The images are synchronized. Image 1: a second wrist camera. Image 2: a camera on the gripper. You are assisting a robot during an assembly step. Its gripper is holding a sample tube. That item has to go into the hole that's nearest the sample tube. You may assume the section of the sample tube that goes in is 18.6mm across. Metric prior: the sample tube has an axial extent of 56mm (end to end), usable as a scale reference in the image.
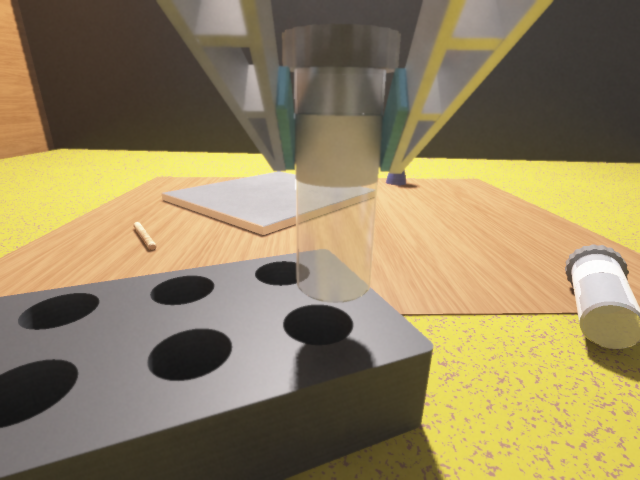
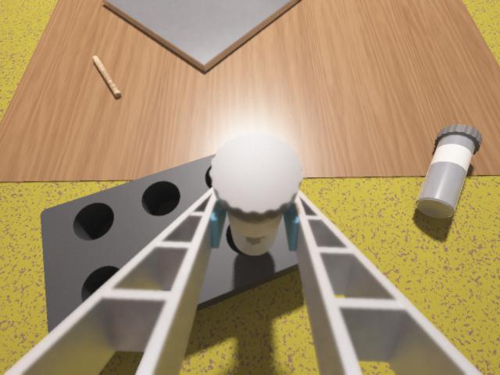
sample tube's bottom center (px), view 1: x=333, y=285
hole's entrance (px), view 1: x=318, y=323
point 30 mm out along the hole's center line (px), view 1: x=319, y=220
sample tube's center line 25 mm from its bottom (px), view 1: x=336, y=189
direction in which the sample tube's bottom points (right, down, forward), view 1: [-0.01, 0.93, 0.36]
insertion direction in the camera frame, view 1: [-0.01, 0.93, 0.36]
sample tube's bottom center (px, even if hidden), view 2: x=254, y=234
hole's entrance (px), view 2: x=246, y=234
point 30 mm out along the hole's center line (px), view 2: x=245, y=211
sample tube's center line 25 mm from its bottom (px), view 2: x=254, y=213
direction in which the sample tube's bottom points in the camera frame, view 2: [0.00, 0.44, 0.90]
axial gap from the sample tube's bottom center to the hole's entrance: 14.1 mm
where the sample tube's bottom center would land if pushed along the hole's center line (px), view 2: x=254, y=242
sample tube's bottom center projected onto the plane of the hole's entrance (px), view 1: x=332, y=331
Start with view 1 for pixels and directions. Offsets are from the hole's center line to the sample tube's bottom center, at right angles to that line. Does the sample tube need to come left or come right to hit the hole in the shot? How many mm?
Left, 3.8 mm
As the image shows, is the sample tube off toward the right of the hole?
Yes
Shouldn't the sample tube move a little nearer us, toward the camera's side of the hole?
No
